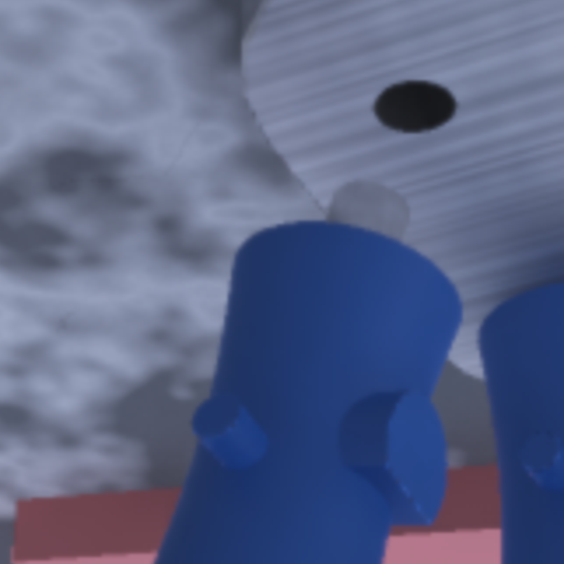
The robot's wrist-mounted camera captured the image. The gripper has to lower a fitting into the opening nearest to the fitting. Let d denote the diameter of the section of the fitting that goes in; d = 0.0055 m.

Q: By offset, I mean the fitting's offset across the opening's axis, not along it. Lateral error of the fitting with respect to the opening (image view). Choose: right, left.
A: Left
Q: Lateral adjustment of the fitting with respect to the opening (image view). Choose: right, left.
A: Right
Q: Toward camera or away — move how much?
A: 1.7 mm away from the camera.
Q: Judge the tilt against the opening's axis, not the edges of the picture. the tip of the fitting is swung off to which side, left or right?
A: right
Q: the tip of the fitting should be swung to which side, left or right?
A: left
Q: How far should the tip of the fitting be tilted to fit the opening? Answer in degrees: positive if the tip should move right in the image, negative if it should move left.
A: -14°
